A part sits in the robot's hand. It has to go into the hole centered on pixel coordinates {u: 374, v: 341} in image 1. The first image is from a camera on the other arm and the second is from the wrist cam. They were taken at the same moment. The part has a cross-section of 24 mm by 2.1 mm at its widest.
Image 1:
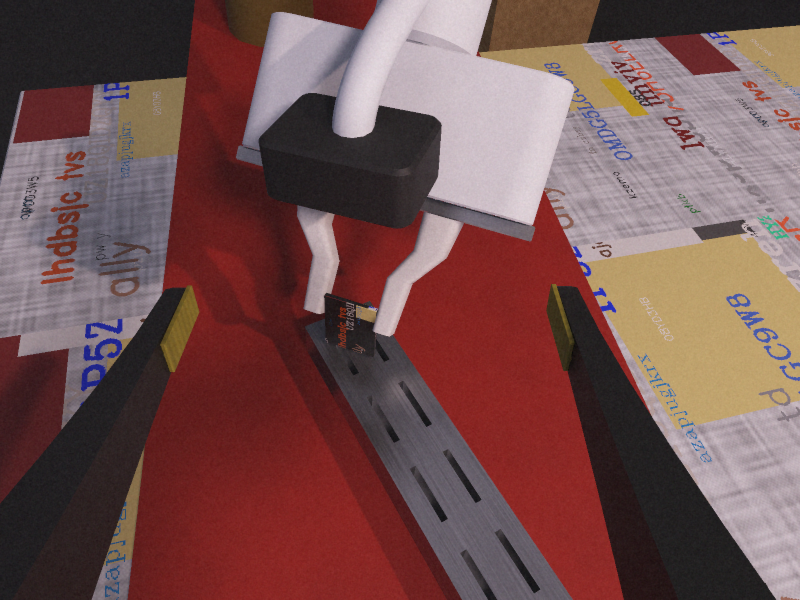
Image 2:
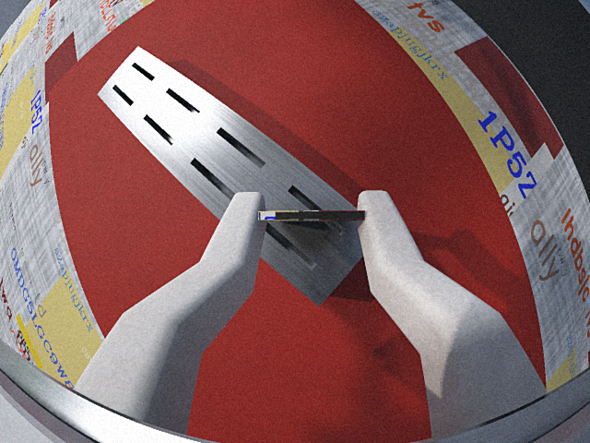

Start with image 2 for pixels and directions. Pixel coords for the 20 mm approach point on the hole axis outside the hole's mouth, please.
(280, 247)
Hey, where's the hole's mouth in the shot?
(287, 244)
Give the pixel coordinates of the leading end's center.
(311, 218)
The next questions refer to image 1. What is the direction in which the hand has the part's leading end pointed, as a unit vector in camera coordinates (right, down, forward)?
[-0.07, 0.68, 0.73]
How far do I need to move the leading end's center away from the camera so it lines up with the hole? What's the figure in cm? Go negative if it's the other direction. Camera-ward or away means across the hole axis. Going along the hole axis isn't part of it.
0.54
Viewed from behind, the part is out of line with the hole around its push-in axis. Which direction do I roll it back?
Clockwise
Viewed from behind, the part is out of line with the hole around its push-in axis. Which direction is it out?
Counterclockwise
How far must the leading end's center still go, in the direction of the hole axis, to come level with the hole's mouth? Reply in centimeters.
0.18 cm
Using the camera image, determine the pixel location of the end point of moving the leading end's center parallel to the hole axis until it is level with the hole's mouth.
(350, 350)
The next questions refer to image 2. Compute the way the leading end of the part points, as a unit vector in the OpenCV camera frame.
[0.06, 0.01, 1.00]
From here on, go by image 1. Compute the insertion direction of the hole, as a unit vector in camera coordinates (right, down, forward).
[-0.05, 0.64, 0.77]
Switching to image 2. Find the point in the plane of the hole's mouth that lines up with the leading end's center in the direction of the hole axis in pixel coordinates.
(311, 218)
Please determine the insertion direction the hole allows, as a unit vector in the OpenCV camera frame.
[0.07, 0.06, 1.00]
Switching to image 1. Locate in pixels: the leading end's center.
(350, 348)
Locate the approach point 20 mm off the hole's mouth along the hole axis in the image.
(375, 315)
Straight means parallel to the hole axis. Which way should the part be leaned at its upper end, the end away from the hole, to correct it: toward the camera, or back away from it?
Toward the camera
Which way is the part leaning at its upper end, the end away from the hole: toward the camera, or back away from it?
Back away from it
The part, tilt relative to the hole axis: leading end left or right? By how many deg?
1 degree left
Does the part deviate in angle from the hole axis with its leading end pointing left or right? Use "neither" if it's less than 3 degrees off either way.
neither
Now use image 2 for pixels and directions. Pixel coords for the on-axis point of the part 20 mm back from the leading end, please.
(311, 216)
